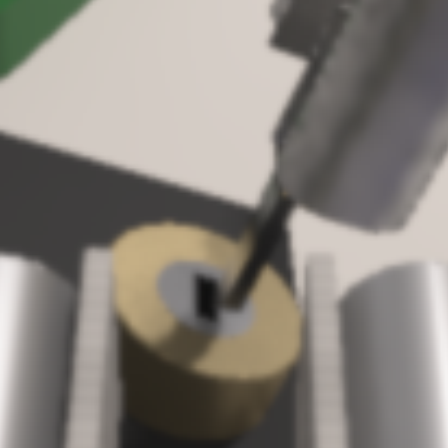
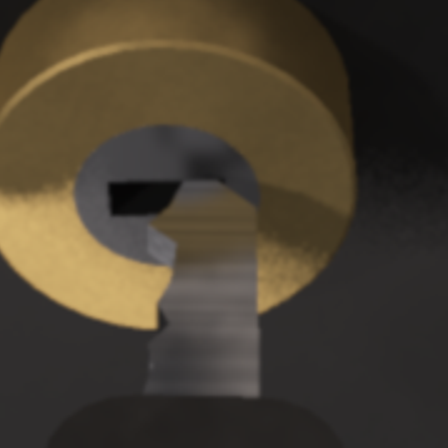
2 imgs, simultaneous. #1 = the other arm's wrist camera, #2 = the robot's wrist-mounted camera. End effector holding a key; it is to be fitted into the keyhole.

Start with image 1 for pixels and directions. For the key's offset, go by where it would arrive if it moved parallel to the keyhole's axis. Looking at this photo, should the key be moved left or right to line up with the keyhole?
It should be moved left.
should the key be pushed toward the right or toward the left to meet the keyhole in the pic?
toward the left
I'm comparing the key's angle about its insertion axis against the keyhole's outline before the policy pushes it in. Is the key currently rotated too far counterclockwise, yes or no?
No.
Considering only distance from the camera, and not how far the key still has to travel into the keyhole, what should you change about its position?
Move it farther from the camera
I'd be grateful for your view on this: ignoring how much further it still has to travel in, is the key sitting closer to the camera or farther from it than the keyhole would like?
closer
